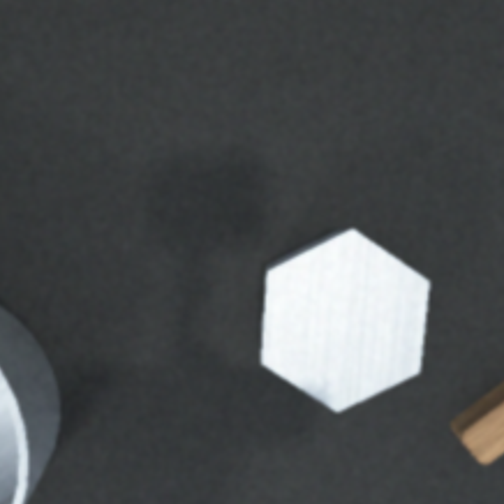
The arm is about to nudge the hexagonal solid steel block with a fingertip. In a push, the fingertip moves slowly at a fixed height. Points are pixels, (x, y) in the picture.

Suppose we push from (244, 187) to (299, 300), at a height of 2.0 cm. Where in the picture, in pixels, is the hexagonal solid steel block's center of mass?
(338, 315)

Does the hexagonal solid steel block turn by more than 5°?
Yes
